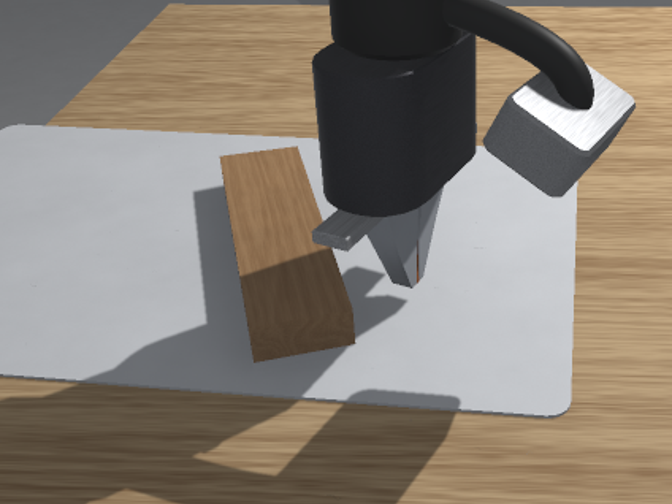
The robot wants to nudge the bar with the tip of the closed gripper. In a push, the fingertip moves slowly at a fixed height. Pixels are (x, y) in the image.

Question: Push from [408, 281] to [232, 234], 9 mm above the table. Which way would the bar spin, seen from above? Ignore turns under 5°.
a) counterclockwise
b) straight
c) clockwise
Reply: c
